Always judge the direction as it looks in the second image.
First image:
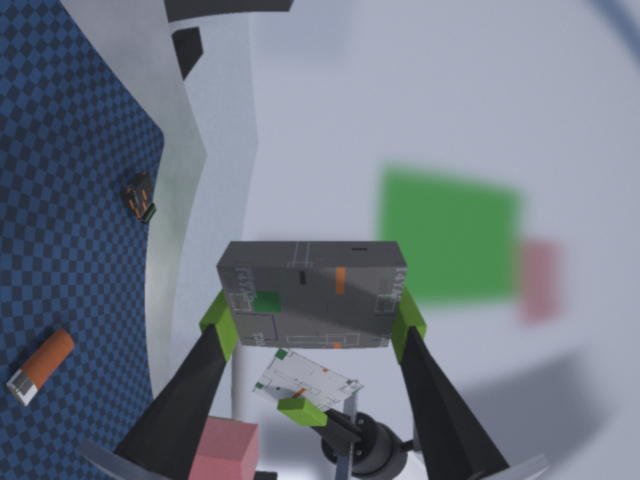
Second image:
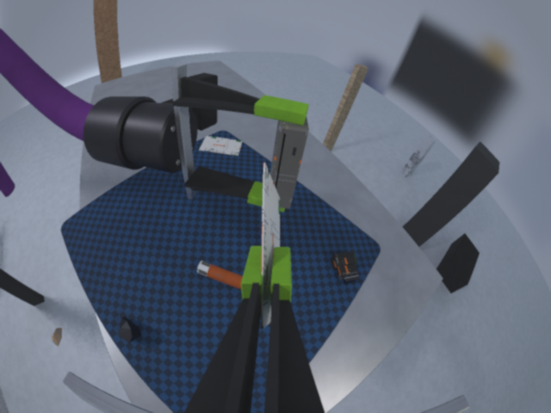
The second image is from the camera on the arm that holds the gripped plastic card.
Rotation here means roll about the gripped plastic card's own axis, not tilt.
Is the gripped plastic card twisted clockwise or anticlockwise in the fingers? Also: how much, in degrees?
anticlockwise, 8 deg
